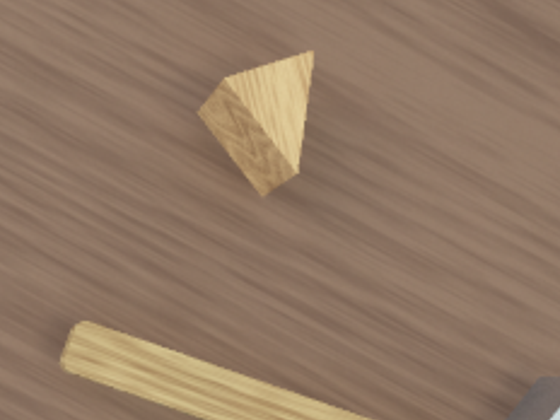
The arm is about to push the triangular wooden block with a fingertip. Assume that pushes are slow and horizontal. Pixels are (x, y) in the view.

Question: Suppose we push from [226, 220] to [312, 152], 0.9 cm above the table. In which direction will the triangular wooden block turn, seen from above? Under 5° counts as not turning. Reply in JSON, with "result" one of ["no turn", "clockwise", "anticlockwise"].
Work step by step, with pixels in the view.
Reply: In the view, it goes mostly right.
The center of mass is at [260, 117]. Projected to the push's height, it's at [253, 125].
The push's line passes below the center of mass.
Pushing right, below the center of mass, turns it counterclockwise.
Answer: {"result": "anticlockwise"}
